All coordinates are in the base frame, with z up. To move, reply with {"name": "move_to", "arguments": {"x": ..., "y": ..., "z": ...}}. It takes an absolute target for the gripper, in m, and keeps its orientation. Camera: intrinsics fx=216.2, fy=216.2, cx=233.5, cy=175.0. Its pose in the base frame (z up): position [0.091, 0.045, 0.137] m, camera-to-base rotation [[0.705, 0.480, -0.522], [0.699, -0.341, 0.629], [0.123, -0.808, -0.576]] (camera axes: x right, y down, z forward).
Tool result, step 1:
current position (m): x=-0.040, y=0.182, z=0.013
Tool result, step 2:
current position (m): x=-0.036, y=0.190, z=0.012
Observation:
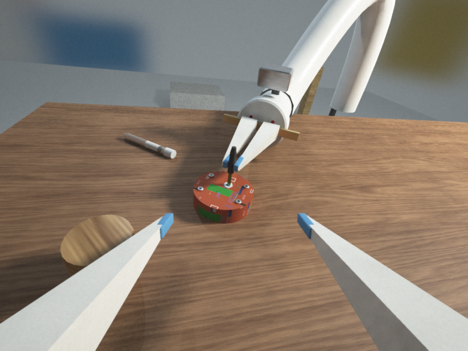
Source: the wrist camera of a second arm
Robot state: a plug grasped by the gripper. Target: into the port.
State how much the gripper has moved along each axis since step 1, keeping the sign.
x=0.004, y=0.008, z=-0.001

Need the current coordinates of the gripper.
x=-0.036, y=0.190, z=0.012
